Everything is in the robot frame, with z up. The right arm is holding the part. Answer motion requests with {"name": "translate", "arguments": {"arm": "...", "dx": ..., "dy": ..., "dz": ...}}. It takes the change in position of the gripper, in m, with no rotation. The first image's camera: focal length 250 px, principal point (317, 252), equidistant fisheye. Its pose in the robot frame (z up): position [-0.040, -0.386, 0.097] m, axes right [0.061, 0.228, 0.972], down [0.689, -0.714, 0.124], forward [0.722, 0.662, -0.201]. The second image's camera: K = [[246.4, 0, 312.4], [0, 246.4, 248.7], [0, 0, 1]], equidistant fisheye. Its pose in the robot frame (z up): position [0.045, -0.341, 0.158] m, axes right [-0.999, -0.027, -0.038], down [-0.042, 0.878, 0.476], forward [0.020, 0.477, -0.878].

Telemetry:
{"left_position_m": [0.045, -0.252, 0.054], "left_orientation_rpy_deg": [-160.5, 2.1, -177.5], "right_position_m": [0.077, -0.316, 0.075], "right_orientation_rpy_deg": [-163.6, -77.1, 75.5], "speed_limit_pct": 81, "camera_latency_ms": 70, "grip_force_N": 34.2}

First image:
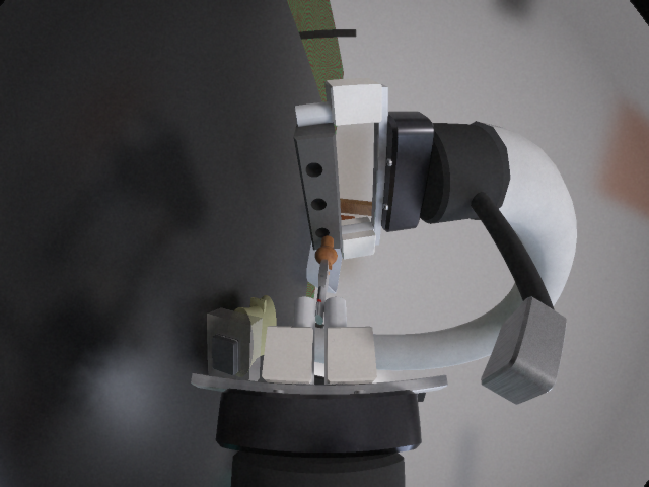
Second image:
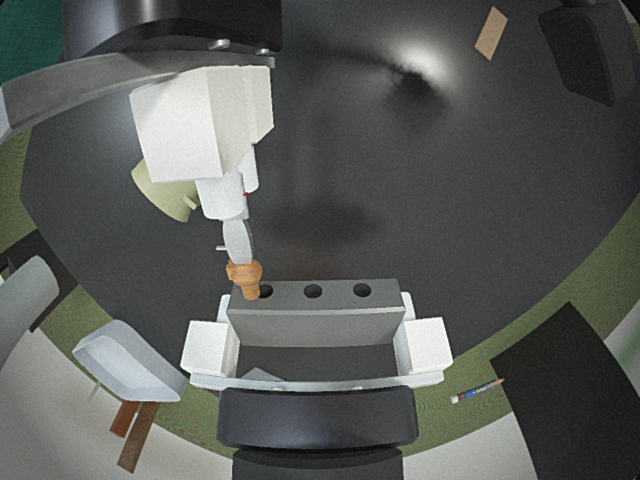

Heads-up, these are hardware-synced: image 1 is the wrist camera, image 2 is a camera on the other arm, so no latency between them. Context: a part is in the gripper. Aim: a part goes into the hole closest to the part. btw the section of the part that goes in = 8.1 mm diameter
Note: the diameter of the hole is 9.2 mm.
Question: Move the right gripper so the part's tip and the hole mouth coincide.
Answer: {"name": "translate", "arguments": {"arm": "right", "dx": -0.005, "dy": 0.001, "dz": -0.004}}
